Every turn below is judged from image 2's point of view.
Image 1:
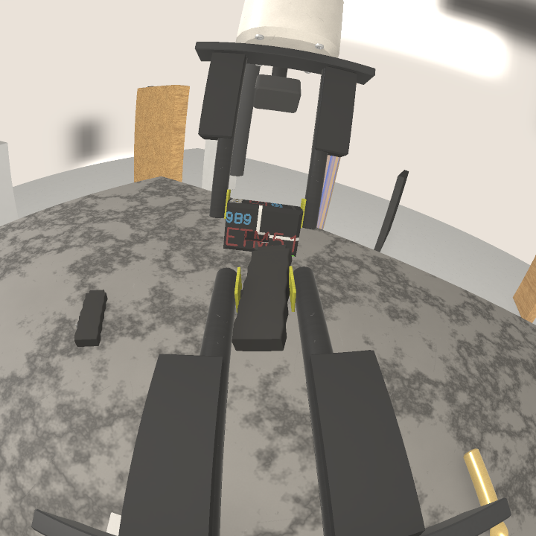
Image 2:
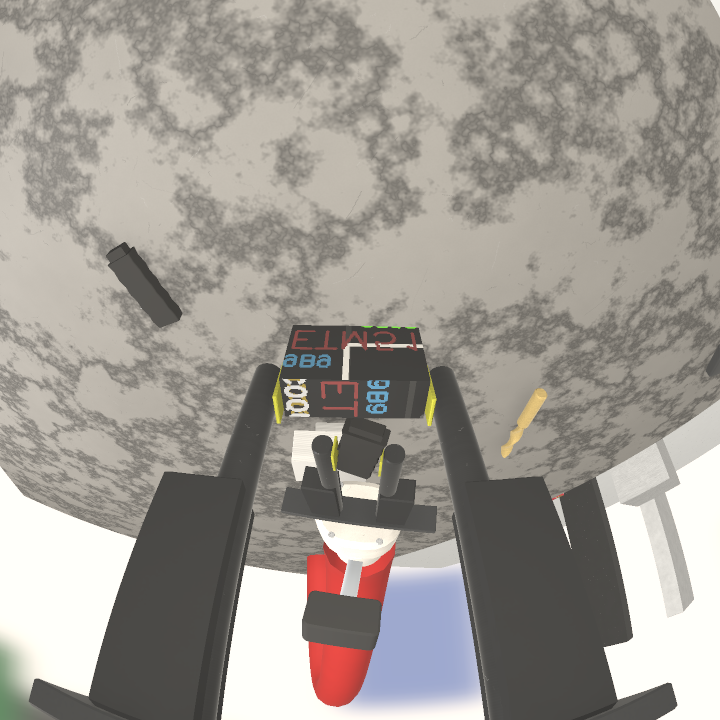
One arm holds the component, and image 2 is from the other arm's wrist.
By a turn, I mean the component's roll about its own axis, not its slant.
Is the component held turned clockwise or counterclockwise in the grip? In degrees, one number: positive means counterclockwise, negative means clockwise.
-10
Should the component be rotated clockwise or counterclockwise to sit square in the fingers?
counterclockwise
